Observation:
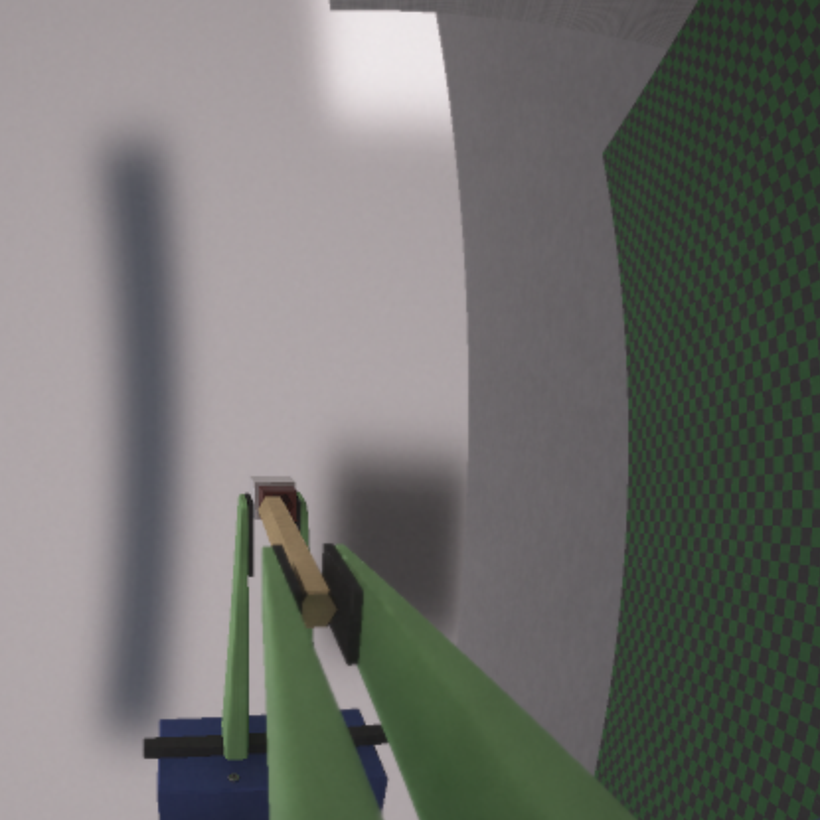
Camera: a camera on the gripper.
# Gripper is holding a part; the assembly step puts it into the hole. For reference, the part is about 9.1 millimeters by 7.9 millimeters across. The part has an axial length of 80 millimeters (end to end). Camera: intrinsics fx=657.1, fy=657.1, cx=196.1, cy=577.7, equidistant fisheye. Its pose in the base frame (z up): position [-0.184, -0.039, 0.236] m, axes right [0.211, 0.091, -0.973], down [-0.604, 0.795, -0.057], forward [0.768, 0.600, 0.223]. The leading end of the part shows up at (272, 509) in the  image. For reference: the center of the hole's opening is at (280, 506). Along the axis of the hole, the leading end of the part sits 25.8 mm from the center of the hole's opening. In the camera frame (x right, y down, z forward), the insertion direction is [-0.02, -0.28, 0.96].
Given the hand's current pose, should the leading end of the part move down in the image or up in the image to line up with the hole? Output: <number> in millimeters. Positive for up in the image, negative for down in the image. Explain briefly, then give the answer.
Tip at (272, 509), hole at (280, 506)
Gap along the axis ≈ 25.8 mm
Pushed straight in, it lands at (262, 495)
Its miss has a component of 10.9 px up in the image
Scale that way ≈ 2.83 px/mm
Offset = 10.9 / 2.83 = 3.9 mm
Answer: -3.9

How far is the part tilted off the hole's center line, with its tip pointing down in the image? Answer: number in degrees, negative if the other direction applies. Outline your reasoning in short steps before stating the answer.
Tip at (272, 509)
50 mm back along its center line: (295, 561)
If it were straight, that would be at (301, 547)
The difference has a component of 13.5 px down in the image
At about 4.11 px/mm, that's 13.5 / 4.11 = 3.3 mm
Its back end leans asin(3.3 / 50) = 4° that way, so its tip points up in the image
Answer: -4

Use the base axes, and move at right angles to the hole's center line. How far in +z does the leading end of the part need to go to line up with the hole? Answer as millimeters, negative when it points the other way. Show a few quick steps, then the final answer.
Move right ≈ 6.3 mm, along [0.23, 0.10, -0.97]
Move down in the image ≈ 3.9 mm, along [-0.36, 0.93, 0.01]
z: 6.3 × -0.97 + 3.9 × 0.01 = -6.1 mm
Answer: -6.1

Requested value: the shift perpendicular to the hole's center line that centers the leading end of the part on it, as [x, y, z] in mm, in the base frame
[0.1, 4.2, -6.1]

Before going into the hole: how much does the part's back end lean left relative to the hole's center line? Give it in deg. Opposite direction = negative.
1

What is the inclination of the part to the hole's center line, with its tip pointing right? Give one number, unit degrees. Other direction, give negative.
1

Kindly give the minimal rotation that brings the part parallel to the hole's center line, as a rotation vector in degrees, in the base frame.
[0, -2, 4]
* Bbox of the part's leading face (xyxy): [260, 498, 284, 519]
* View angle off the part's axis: 16 deg
